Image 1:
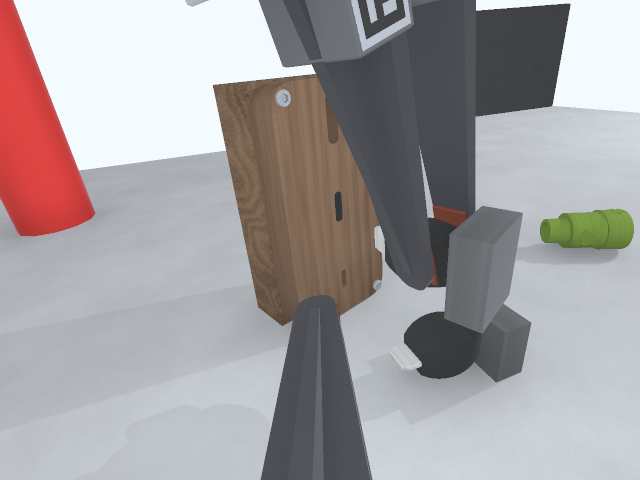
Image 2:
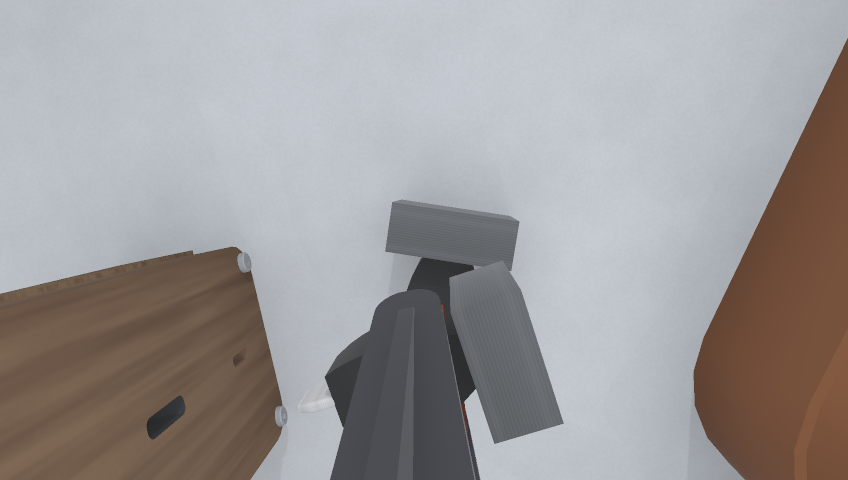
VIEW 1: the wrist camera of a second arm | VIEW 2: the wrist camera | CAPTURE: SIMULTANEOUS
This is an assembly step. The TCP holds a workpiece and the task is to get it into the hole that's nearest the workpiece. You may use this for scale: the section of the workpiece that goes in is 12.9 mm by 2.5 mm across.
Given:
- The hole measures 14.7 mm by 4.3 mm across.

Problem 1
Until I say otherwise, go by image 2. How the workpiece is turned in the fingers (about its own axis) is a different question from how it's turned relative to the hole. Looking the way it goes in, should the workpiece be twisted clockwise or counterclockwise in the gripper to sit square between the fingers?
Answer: It should be twisted counterclockwise in the gripper.
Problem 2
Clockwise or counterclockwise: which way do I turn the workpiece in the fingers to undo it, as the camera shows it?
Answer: counterclockwise
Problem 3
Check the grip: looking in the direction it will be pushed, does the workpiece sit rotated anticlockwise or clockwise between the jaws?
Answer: It sits rotated clockwise between the jaws.
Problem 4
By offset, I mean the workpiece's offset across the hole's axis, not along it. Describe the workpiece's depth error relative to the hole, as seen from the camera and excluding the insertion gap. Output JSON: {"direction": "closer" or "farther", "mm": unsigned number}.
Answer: {"direction": "farther", "mm": 7.3}
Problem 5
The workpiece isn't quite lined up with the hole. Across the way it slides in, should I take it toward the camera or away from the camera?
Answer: toward
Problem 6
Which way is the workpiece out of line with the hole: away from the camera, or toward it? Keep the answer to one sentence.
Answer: It is out of line away from the camera.
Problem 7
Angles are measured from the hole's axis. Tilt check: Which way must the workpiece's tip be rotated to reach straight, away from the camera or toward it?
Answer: The tip must be rotated 2° toward the camera.
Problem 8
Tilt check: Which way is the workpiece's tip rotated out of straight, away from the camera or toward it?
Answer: The tip is rotated 2° away from the camera.
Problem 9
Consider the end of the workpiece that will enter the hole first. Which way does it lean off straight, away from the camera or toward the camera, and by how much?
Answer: Away from the camera, 2°
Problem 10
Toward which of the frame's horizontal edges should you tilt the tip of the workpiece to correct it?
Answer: Toward the top edge
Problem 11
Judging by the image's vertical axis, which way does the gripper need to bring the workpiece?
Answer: Up
